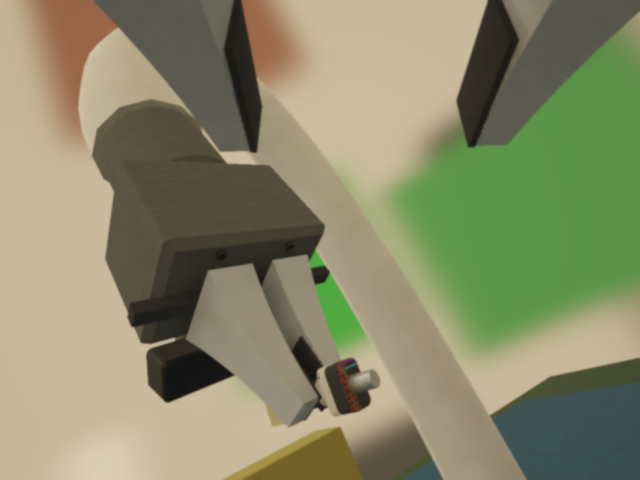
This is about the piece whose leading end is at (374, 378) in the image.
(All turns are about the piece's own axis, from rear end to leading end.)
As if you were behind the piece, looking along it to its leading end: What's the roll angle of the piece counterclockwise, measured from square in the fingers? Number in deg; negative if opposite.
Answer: 0
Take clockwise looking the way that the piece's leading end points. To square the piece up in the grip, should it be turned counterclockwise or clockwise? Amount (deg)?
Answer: 0 deg
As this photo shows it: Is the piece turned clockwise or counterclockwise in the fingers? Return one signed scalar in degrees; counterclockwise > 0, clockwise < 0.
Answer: 0
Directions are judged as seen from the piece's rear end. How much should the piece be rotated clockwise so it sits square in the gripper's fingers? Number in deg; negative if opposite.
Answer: 0
